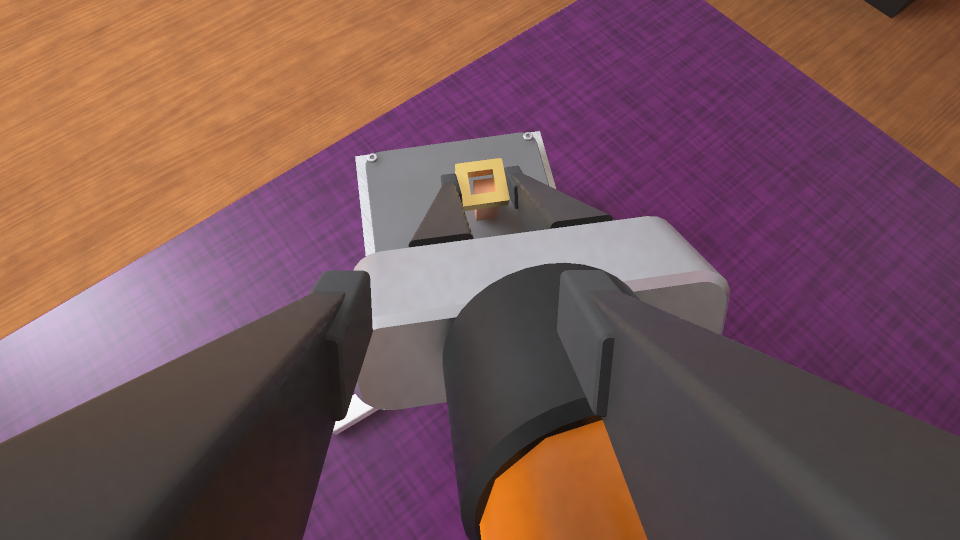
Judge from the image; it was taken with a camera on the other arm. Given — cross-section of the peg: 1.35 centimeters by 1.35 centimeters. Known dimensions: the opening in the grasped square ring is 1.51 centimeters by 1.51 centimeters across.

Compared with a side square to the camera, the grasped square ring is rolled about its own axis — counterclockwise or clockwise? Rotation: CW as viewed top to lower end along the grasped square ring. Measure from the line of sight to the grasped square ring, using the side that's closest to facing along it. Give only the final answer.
Counterclockwise
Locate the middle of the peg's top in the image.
[486, 188]
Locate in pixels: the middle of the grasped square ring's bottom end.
[481, 187]
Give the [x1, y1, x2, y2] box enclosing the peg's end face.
[473, 177, 499, 199]
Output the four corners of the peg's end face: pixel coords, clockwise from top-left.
[473, 180], [494, 177], [499, 195], [477, 199]
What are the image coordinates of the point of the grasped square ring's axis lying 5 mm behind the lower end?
[481, 183]
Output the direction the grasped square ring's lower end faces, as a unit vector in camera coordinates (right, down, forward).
[-0.01, 0.35, 0.94]
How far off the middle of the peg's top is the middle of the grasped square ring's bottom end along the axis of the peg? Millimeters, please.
1.5 mm
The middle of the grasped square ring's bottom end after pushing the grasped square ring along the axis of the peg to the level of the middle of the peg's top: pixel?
[481, 188]
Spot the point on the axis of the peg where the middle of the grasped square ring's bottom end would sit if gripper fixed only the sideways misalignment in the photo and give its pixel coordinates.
[486, 186]
